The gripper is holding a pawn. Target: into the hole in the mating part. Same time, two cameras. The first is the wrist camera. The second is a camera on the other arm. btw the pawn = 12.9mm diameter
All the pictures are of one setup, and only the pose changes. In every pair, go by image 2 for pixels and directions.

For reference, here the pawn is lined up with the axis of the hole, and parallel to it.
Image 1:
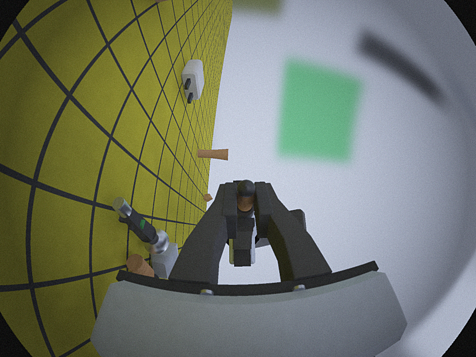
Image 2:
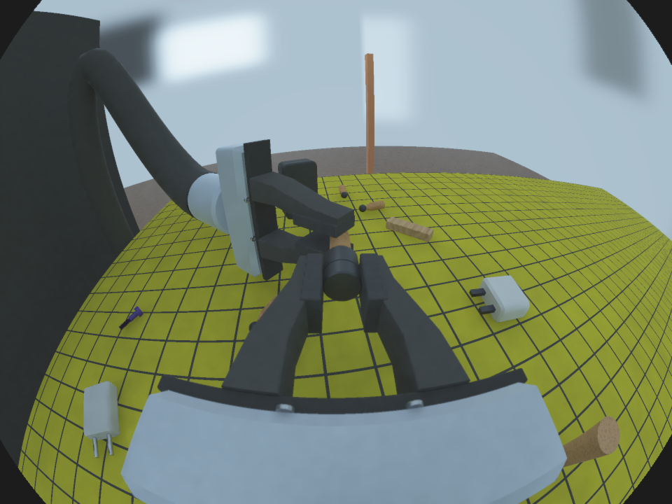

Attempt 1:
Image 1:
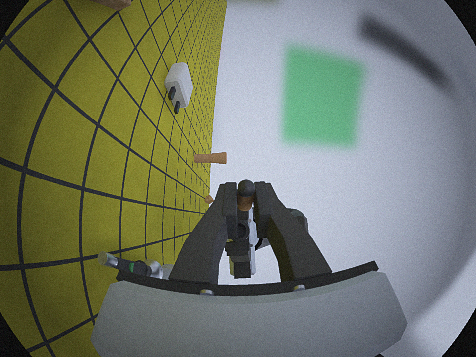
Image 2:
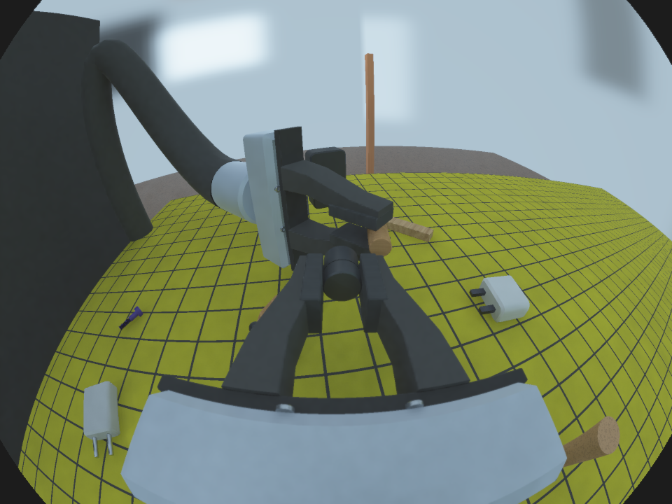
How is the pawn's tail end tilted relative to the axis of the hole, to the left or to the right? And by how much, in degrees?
right, 4°
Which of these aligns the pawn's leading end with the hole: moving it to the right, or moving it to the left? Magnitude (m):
left, 0.0230 m
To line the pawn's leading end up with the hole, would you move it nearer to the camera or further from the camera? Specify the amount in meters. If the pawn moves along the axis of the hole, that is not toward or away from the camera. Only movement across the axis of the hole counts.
further, 0.0015 m
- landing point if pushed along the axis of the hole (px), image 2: [381, 250]
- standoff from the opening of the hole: 0.0020 m

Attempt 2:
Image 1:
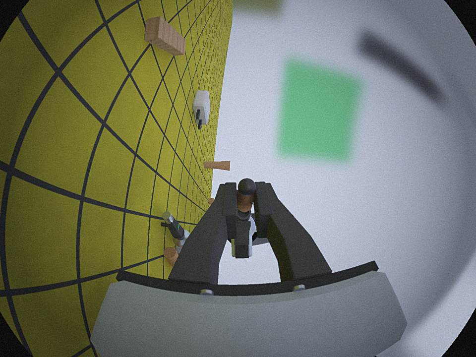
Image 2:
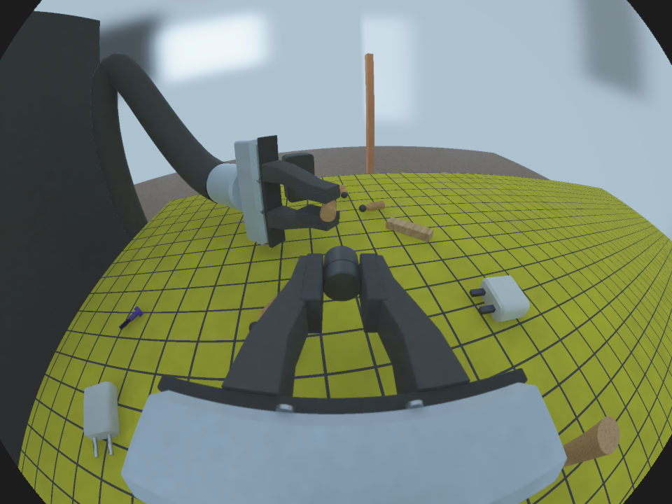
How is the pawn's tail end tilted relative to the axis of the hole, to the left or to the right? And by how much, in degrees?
right, 3°
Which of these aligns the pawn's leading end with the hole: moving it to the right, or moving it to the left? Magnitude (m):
right, 0.0085 m
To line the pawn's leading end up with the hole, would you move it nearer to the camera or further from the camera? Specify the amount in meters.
nearer, 0.0005 m
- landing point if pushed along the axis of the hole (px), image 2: [325, 260]
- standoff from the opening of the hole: 0.0661 m
